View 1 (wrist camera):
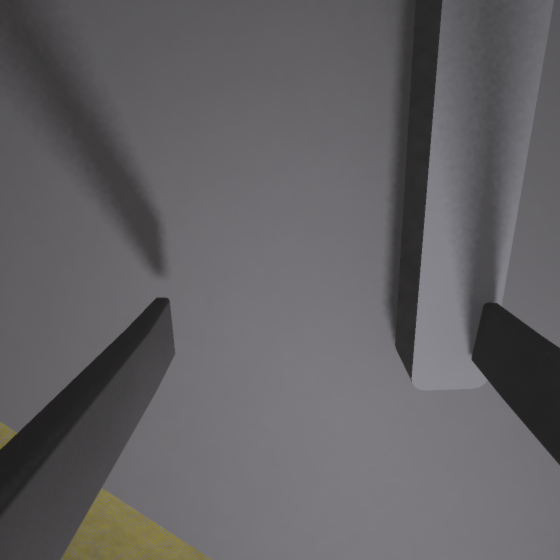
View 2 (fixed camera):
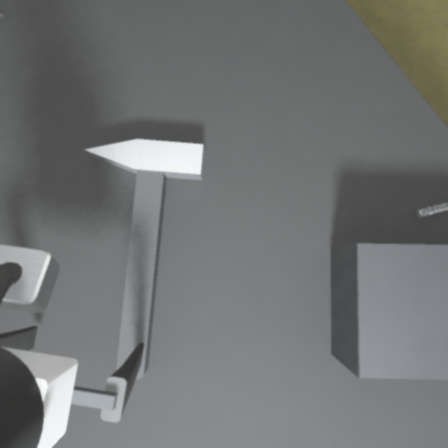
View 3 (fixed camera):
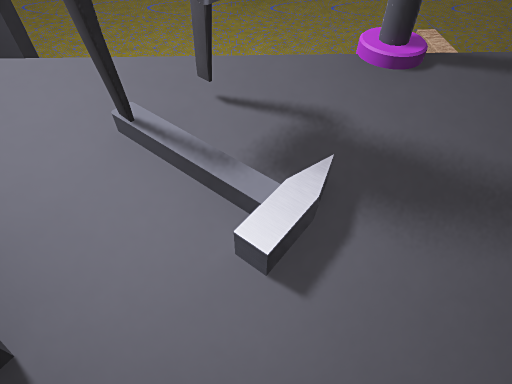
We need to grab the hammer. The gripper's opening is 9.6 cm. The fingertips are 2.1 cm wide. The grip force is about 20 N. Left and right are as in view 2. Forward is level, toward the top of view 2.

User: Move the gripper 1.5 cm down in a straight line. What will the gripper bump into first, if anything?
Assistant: The hammer
